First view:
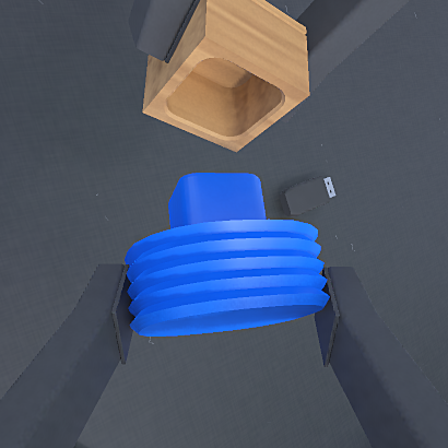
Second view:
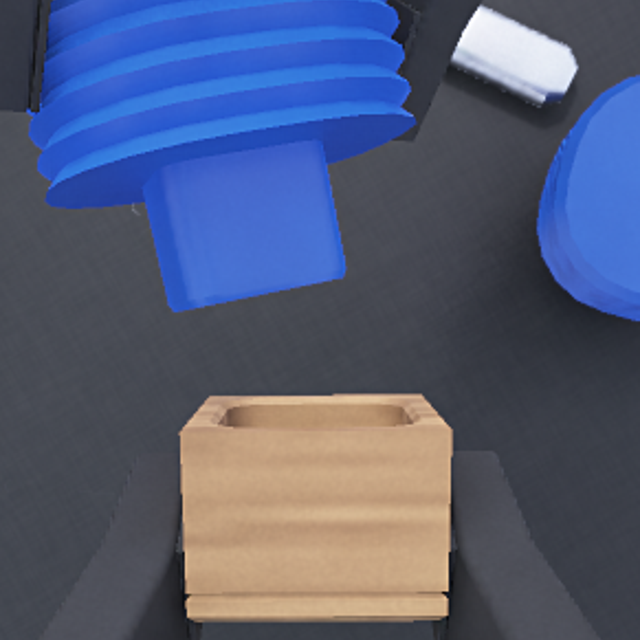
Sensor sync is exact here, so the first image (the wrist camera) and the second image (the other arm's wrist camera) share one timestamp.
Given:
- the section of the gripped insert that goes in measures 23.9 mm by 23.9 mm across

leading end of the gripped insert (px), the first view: (212, 189)
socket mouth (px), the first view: (223, 104)
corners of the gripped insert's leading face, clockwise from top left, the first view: (182, 172), (261, 173), (236, 204), (167, 204)
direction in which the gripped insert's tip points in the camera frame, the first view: [-0.13, -0.96, 0.24]
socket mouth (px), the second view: (315, 411)
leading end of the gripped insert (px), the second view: (255, 295)
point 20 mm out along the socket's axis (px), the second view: (314, 258)
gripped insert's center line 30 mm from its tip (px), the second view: (212, 87)
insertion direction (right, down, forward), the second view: [0.01, 0.98, 0.21]
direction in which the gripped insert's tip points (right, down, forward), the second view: [0.20, 0.96, 0.19]
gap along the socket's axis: 15 mm
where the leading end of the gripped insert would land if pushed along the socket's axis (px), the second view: (257, 394)
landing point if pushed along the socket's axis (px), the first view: (213, 147)
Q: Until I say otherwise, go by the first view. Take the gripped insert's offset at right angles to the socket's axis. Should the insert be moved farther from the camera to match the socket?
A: No
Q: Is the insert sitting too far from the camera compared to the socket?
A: Yes
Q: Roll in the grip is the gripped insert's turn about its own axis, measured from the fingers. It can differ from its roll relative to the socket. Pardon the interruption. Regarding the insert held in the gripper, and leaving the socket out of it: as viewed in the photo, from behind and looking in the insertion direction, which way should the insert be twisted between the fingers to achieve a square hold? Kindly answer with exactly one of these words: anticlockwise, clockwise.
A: anticlockwise
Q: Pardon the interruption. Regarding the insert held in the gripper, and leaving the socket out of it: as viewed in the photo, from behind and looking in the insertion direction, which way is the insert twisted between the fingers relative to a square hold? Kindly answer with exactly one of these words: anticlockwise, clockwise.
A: clockwise
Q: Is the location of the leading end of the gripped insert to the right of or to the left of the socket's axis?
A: left
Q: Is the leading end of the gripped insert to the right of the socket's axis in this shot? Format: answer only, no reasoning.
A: no
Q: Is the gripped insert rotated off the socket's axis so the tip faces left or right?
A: left
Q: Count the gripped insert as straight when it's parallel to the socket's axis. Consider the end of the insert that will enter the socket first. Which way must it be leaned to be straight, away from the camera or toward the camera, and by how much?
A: Away from the camera, 7°
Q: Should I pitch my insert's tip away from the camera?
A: Yes.
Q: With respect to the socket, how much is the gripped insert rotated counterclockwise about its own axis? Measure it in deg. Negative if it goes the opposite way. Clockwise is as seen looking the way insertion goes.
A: 18
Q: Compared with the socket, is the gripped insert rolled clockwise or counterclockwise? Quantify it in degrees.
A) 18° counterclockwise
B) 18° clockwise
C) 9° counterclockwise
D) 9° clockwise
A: A
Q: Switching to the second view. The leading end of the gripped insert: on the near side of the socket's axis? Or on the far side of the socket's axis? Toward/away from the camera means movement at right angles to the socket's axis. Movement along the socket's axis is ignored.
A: far side
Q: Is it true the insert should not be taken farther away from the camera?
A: Yes
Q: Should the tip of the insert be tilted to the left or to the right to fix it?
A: The tip should be tilted to the left.
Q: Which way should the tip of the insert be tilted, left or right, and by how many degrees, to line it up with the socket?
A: Left, 11 degrees
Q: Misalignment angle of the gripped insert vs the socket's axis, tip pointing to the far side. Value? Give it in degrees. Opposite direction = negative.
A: -1
